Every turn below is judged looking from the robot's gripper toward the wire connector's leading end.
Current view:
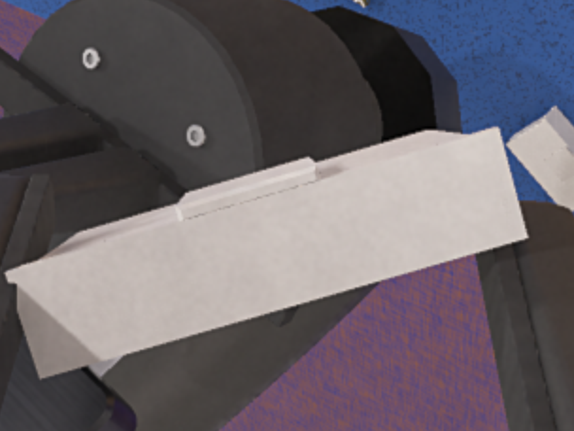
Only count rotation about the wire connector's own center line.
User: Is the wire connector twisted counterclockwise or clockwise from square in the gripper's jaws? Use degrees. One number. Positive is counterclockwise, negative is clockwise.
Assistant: 19
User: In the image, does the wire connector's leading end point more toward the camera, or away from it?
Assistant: away
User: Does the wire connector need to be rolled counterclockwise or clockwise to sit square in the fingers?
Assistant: clockwise
